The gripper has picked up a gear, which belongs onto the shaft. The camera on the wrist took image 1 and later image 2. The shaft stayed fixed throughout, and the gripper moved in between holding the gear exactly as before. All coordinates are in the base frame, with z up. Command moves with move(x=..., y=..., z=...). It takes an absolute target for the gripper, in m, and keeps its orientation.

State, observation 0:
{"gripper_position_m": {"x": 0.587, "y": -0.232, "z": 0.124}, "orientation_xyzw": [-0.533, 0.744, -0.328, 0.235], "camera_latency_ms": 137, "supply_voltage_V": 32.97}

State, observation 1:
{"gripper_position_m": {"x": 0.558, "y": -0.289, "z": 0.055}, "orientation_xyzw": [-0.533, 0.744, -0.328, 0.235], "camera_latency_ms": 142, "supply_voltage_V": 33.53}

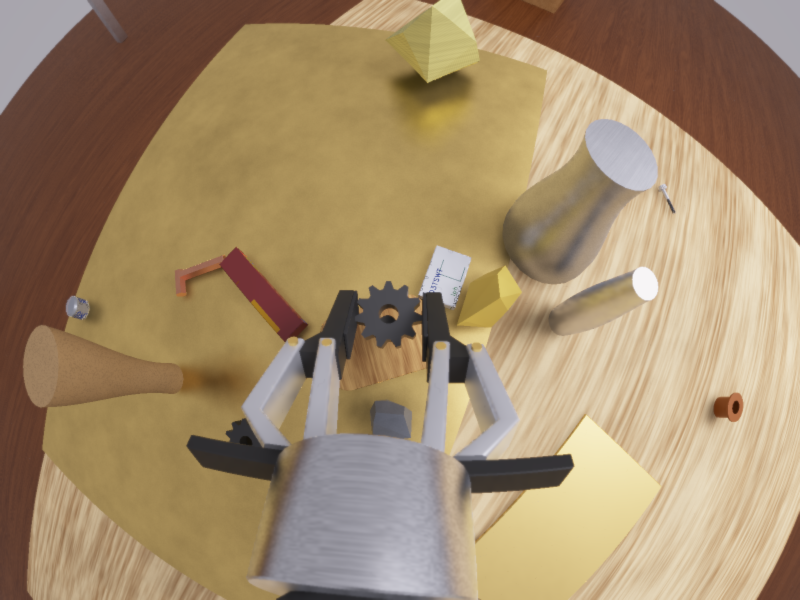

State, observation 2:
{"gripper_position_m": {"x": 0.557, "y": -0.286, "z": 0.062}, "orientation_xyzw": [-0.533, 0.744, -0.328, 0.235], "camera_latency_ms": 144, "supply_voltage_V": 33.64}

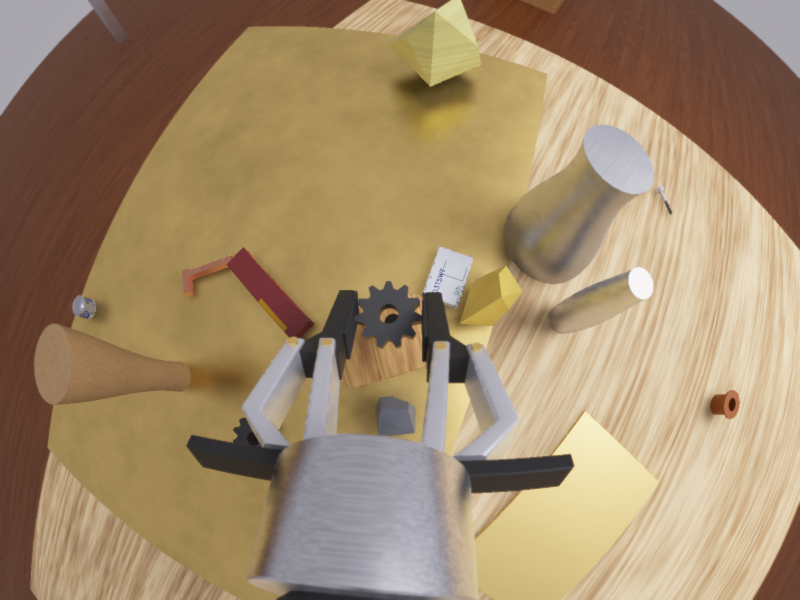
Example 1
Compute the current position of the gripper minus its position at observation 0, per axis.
{"x": -0.030, "y": -0.054, "z": -0.062}
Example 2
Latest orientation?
[-0.533, 0.744, -0.328, 0.235]
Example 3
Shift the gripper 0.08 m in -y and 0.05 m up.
move(x=0.557, y=-0.366, z=0.112)
